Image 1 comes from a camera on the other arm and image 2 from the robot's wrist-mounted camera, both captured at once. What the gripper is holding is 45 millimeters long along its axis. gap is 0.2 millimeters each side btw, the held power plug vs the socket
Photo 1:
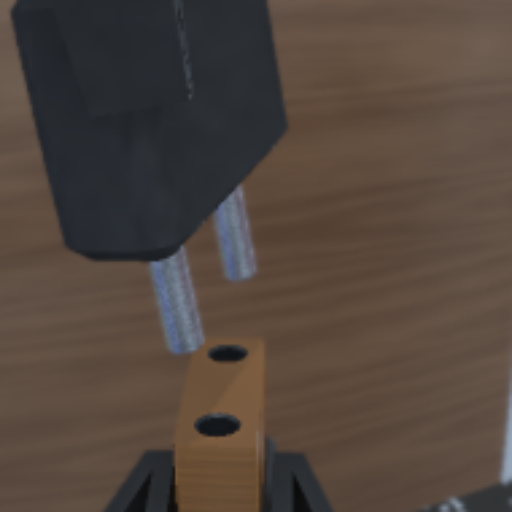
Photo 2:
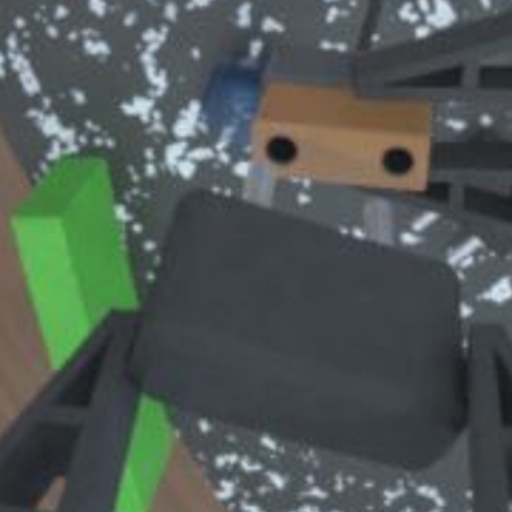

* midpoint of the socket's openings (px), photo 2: [339, 156]
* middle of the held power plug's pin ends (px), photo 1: [215, 309]
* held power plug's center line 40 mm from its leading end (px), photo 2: [300, 382]

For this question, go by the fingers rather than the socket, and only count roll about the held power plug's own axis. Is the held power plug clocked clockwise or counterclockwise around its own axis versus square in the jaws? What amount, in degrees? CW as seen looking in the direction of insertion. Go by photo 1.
clockwise, 20 degrees
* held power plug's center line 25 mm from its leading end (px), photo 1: [176, 121]
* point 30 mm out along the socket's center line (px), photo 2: [318, 252]

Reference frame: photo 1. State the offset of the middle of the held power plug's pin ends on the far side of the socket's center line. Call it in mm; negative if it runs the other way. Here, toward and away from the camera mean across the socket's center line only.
1.9

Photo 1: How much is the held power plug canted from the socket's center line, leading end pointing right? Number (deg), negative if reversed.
9

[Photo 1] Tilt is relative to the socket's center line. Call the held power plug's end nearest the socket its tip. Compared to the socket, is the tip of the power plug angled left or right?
Right.
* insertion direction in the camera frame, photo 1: [0.00, 0.97, 0.24]

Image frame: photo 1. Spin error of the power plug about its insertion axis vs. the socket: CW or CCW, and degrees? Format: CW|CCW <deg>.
CW 17

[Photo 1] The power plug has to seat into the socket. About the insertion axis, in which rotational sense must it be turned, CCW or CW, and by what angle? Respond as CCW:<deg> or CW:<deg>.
CCW:17
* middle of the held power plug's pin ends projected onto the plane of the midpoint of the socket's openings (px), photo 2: [327, 159]
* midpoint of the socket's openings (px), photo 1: [222, 386]
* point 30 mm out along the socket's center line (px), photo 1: [216, 162]
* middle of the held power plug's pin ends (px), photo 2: [321, 188]
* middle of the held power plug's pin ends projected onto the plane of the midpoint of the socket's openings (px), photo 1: [217, 379]
